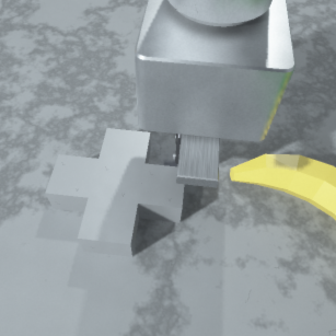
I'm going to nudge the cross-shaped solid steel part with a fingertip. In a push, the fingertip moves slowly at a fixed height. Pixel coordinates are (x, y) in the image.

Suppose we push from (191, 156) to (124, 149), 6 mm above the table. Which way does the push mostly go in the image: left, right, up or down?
left

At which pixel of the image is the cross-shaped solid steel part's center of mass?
(118, 188)

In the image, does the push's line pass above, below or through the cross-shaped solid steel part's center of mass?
Above it

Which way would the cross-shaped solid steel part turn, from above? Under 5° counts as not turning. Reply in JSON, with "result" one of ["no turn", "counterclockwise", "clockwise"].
{"result": "counterclockwise"}
